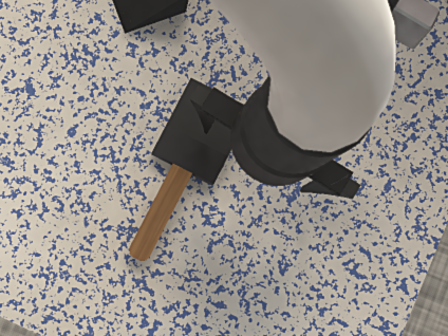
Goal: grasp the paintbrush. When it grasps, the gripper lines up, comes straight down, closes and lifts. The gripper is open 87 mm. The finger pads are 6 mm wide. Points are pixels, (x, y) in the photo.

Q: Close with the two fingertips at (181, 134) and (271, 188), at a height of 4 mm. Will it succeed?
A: No.
